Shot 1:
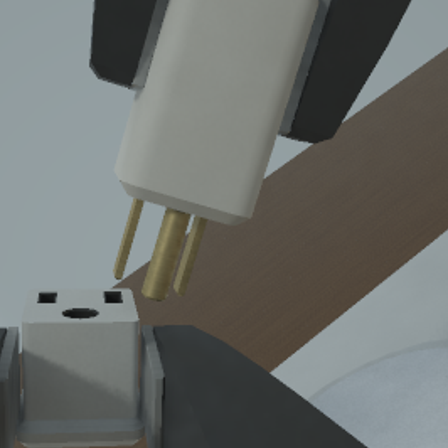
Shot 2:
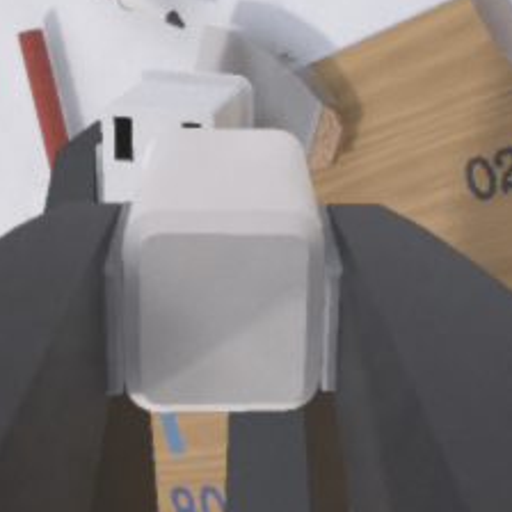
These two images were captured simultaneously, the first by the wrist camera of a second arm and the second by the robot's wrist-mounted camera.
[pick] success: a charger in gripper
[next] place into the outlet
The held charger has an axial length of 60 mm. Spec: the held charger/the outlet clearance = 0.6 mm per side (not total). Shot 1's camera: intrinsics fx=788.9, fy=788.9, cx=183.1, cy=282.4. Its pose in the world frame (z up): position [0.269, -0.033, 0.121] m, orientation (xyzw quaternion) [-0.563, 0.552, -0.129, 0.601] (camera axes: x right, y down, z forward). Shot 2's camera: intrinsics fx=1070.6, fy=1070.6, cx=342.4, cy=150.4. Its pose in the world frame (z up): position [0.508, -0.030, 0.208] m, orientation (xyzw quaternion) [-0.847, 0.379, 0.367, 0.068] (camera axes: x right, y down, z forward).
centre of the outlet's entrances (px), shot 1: (80,304)
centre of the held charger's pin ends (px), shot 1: (150,290)
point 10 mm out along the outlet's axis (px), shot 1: (80,252)
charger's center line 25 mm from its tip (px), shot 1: (187,164)
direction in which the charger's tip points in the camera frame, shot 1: [-0.29, 0.94, 0.18]
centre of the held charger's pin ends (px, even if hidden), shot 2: (225,174)
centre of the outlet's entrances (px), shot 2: (157,169)
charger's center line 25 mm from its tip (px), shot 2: (225,223)
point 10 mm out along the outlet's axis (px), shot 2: (138,187)
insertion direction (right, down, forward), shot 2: [0.17, -0.29, 0.94]
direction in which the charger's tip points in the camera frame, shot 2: [-0.10, -0.28, 0.96]
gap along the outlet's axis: 2.4 mm
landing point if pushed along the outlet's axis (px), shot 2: (229,170)
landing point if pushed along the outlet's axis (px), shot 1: (149,302)

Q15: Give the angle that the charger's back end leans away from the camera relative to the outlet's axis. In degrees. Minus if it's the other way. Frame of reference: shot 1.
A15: 2
